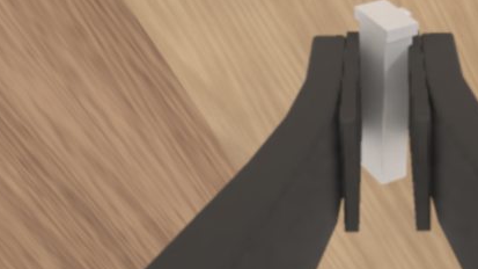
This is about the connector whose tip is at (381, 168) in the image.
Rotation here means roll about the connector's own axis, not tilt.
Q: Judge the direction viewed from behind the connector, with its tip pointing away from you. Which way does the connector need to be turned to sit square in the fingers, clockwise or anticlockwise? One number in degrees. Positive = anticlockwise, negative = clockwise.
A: -32
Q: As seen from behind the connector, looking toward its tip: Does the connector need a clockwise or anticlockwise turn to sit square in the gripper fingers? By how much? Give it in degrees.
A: clockwise, 32°
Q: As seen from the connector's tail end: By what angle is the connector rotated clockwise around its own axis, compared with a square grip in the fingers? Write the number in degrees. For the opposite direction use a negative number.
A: -32
